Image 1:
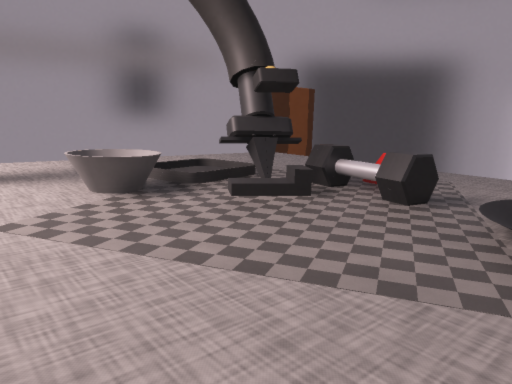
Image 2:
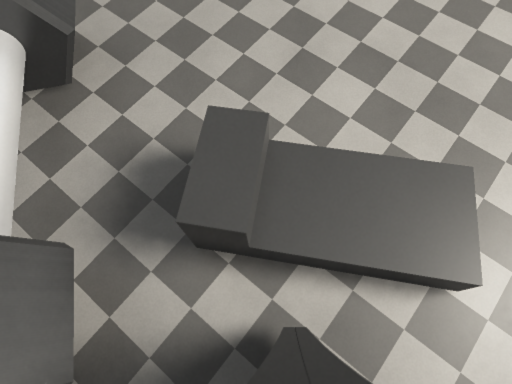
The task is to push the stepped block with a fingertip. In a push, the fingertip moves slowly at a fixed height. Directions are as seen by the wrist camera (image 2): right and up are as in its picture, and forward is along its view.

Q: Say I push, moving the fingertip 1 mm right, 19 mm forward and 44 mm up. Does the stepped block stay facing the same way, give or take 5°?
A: No
